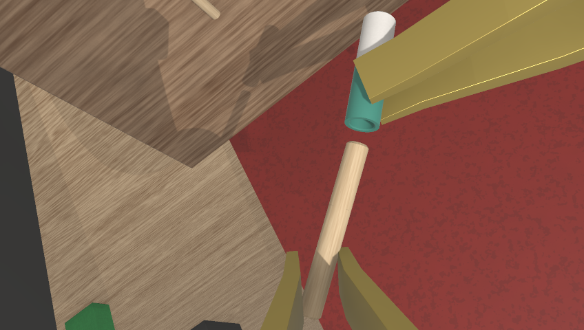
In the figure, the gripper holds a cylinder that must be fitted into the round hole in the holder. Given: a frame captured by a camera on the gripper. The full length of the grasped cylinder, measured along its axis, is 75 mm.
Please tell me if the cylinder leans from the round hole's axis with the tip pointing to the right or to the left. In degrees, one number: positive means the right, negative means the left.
6

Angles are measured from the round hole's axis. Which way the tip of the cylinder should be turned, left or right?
It should be turned to the left.

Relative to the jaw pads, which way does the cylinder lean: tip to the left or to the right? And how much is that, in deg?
21 degrees right

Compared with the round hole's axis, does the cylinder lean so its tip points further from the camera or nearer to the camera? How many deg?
12 degrees nearer
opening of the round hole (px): [361, 124]
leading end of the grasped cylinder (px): [358, 143]
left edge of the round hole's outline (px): [349, 122]
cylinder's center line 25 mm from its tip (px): [342, 199]
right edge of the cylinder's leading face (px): [366, 146]
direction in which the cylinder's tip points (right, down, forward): [0.28, -0.95, 0.10]
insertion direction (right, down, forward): [0.20, -0.93, 0.31]
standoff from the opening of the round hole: 7.8 mm
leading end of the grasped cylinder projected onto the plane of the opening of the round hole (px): [361, 127]
